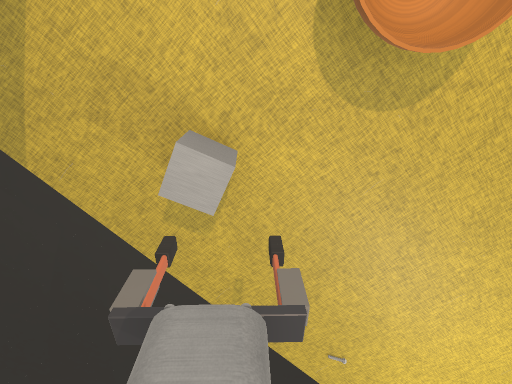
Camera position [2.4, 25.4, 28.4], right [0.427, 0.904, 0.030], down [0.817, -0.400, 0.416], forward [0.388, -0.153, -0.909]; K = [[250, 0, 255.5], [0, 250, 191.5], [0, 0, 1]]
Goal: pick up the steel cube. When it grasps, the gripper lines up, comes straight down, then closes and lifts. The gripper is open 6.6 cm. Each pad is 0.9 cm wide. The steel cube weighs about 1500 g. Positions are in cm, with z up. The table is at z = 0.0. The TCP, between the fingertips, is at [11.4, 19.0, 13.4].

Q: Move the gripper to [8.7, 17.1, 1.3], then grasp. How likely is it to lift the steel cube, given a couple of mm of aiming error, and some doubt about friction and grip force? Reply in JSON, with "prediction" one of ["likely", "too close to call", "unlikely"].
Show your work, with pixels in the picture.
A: Open fingertips: [176, 166] and [235, 166]
Their height above the table: 1.3 cm
Way in: a finger hits the steel cube at [164, 186].
Answer: {"prediction": "unlikely"}

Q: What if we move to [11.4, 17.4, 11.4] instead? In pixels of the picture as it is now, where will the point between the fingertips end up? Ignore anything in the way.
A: [207, 235]

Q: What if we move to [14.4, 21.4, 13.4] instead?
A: [270, 260]

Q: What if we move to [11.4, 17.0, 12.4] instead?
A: [201, 245]

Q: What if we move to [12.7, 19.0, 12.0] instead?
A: [232, 243]

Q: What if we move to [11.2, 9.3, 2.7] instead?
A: [157, 217]

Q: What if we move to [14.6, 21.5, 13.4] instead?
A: [272, 261]

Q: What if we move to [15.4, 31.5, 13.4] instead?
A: [406, 218]

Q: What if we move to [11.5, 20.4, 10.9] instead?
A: [241, 218]
